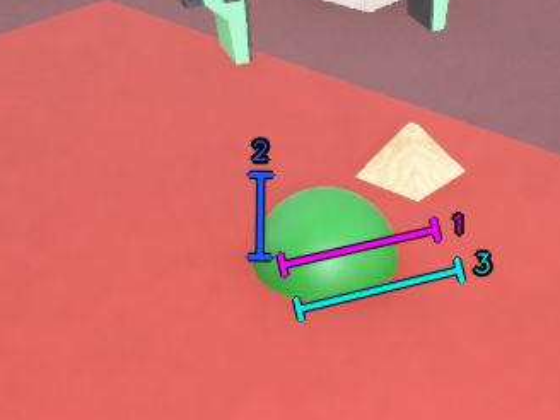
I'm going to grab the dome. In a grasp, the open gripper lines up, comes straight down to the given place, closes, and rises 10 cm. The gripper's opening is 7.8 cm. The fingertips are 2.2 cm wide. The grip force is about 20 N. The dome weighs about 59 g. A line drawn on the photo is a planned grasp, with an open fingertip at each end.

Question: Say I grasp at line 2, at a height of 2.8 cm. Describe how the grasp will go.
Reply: It slips out as the fingers close.
